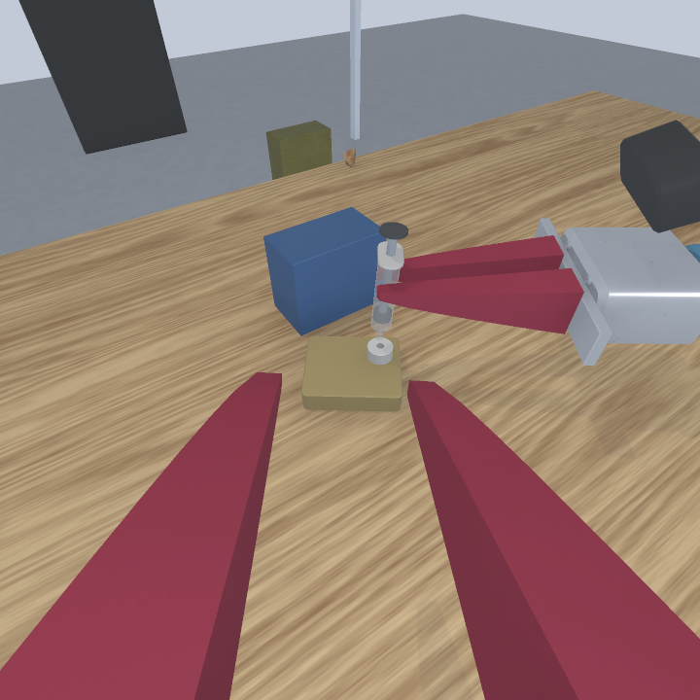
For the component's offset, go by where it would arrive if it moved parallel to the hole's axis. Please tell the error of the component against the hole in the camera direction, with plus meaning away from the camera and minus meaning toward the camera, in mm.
-2.9 mm

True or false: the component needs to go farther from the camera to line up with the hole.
True

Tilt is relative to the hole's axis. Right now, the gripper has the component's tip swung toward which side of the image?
Left

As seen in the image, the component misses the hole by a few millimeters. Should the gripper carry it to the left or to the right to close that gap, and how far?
To the right, 1.1 mm
